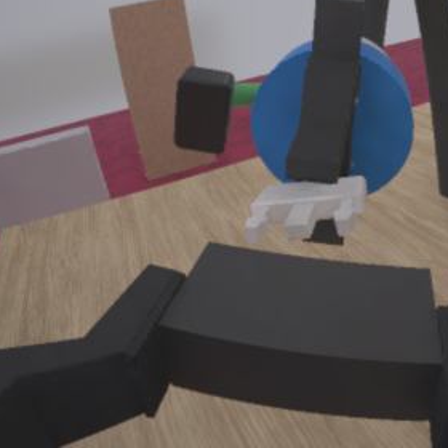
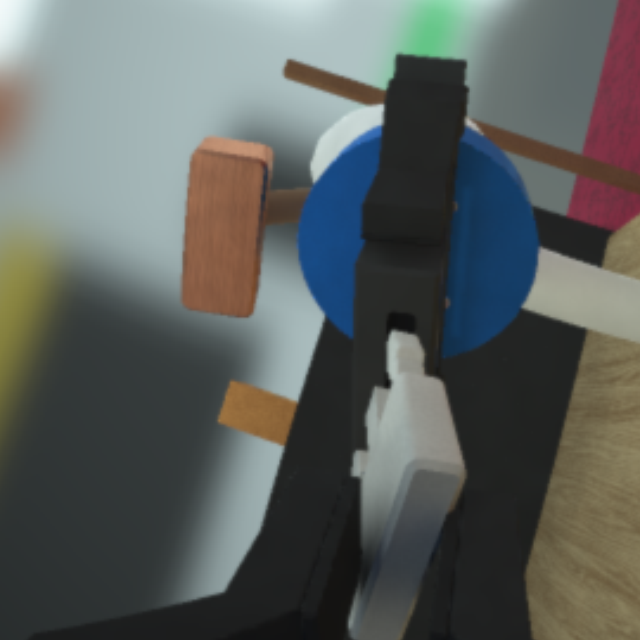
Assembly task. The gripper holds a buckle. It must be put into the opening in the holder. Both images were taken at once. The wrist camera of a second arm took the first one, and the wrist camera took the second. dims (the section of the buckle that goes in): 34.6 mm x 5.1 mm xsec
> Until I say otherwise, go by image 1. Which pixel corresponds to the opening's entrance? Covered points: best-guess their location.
x=322, y=291

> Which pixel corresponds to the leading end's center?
x=296, y=232

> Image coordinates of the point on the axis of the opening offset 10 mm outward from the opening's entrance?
x=326, y=268

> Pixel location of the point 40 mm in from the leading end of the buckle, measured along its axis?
x=314, y=193

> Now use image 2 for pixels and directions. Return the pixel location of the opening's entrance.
x=398, y=383

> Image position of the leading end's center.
x=383, y=402

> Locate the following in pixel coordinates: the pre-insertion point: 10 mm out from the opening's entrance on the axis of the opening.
x=394, y=406

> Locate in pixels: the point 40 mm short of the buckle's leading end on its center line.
x=400, y=551

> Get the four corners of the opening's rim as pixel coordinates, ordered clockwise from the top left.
x=387, y=311, x=416, y=314, x=409, y=447, x=383, y=444

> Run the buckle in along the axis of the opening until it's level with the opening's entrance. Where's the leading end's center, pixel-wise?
x=396, y=342

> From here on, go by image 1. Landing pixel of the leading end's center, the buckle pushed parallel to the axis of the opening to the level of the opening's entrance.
x=279, y=283

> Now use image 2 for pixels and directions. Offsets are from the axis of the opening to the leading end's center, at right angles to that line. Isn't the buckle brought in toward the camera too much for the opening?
Yes

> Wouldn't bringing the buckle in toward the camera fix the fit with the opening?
No

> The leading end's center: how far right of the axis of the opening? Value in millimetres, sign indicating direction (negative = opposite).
-2

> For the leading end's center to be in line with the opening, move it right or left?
Right

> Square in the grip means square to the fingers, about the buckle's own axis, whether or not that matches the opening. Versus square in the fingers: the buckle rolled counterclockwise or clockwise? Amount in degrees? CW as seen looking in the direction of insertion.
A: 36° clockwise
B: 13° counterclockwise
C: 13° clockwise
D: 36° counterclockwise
C

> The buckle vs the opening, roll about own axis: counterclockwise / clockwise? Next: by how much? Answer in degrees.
Clockwise, 13°

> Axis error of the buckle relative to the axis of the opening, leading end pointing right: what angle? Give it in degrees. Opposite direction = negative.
-10

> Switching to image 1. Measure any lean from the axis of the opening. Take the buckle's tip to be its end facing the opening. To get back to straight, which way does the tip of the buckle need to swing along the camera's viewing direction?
Away from the camera

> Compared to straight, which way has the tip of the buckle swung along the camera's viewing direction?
Toward the camera
